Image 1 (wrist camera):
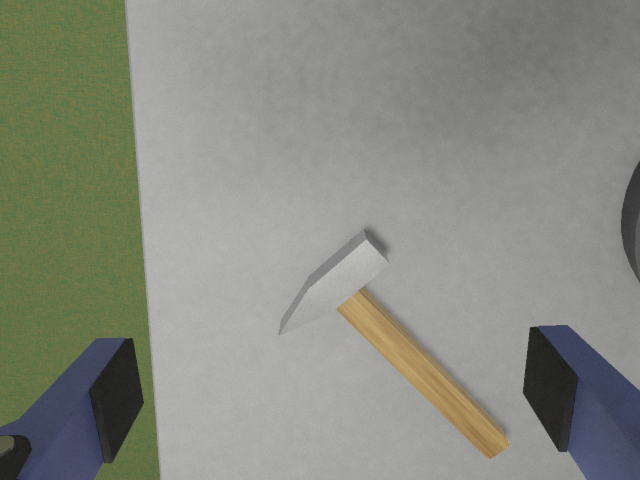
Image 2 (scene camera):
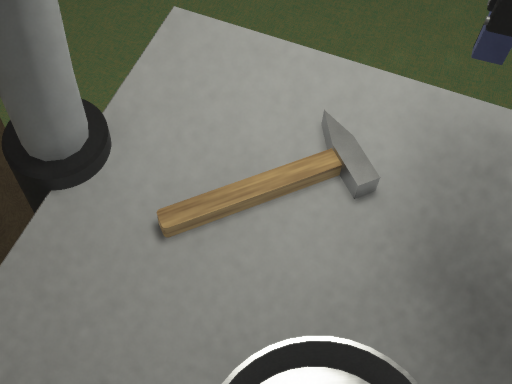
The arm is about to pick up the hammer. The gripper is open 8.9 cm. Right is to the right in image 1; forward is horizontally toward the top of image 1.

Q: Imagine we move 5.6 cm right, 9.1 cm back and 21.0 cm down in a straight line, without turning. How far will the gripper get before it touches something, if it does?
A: About 20.3 cm
